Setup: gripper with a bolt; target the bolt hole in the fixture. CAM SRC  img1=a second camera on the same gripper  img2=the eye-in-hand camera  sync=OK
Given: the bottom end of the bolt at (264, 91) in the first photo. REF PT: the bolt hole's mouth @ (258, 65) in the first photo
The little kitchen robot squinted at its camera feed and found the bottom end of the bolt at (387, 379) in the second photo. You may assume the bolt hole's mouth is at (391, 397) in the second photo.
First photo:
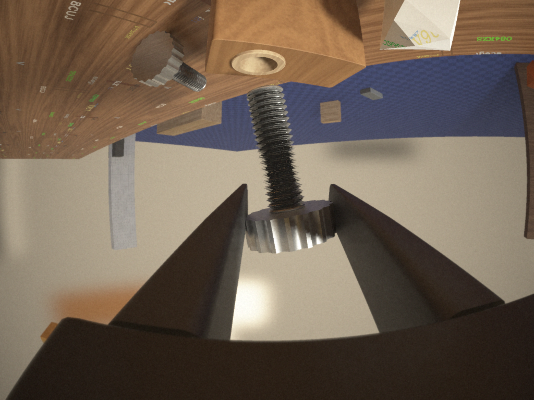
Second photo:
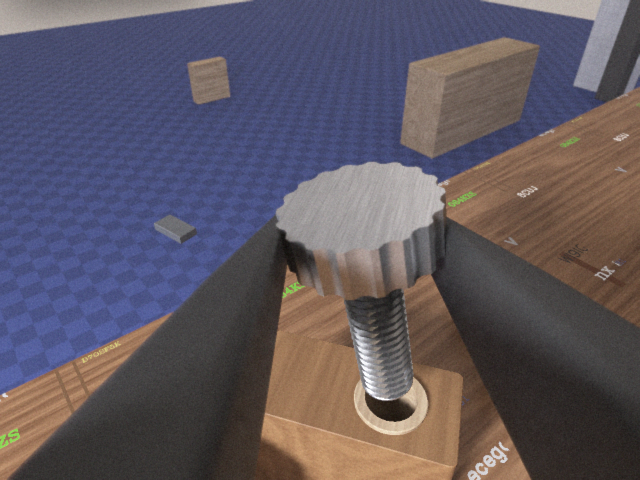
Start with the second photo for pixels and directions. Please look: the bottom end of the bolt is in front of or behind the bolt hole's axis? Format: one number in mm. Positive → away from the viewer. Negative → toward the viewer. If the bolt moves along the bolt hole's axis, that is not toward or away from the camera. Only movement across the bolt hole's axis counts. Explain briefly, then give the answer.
The second photo: tip at (387, 379), bolt hole at (391, 397)
The first photo: tip at (264, 91), bolt hole at (258, 65)
Let g be the gap along the axis, d the offset away from the second photo's camera, and s the offset to the right in the second photo
s ≈ -2.4 mm
In the second photo it looks 6.1 mm out along the axis: 0.57 g + 0.82 d + 0.01 s = 6.1
In the first photo it looks 14.0 mm out along the axis: 0.9 g + 0.42 d - 0.09 s = 14.0
Solving: g = 17.5 mm, d = -4.7 mm
=> -4.7
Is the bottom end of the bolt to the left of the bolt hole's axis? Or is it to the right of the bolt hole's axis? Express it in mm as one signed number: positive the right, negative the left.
-2.4
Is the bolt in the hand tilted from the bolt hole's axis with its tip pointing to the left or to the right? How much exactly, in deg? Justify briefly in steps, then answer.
Tip at (387, 379)
50 mm back along its center line: (370, 279)
If it were straight, that would be at (401, 281)
The difference has a component of 30.9 px to the left
At about 3.21 px/mm, that's 30.9 / 3.21 = 9.6 mm
Its tail end leans asin(9.6 / 50) = 11° that way, so its tip points to the right
=> right, 11 degrees
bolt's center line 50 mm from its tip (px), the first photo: (282, 183)
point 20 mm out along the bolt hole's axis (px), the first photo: (258, 97)
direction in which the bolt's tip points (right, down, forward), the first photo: [-0.19, -0.98, -0.10]
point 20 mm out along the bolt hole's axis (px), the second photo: (395, 366)
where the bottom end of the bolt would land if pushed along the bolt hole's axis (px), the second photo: (383, 406)
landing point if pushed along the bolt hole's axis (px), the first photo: (264, 62)
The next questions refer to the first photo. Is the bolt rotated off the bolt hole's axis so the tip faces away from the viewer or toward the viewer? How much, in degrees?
toward, 2 degrees
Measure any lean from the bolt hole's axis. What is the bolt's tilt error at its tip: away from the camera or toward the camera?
The tip is off by 2° toward the camera.
